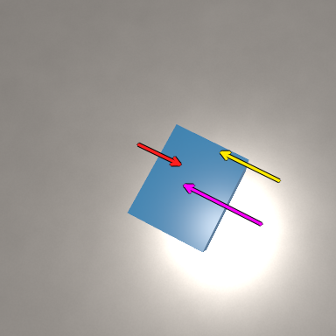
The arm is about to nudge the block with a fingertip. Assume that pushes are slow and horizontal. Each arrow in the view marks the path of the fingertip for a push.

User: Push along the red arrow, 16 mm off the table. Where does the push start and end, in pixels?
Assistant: From (138, 144) to (179, 164)

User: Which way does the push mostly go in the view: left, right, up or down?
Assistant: right

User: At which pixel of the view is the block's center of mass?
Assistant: (192, 190)

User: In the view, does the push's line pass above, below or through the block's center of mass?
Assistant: Above it

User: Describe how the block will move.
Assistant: It slides, and turns clockwise by about 15° (seen from above).
